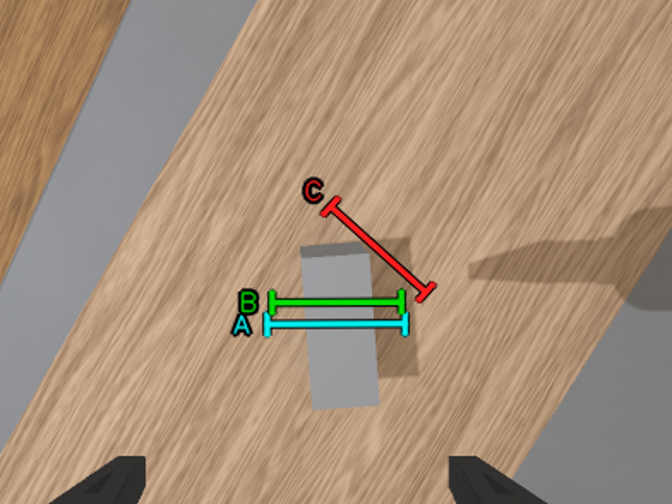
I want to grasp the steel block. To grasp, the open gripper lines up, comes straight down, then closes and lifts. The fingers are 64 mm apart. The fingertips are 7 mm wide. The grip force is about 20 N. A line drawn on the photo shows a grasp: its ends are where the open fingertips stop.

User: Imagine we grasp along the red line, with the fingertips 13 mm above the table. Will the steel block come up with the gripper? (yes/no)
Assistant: no
